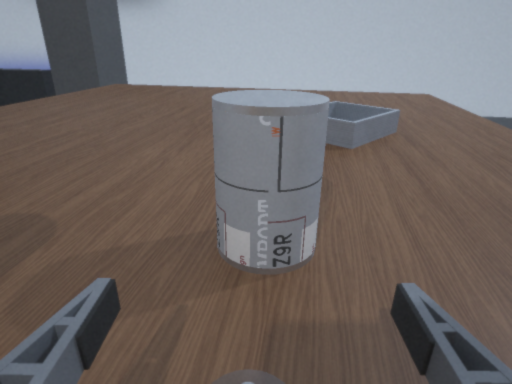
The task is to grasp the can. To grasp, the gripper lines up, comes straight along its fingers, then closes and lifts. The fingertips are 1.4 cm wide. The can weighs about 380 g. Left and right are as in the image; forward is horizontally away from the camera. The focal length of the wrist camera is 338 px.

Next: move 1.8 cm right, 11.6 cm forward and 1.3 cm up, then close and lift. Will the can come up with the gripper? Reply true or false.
true
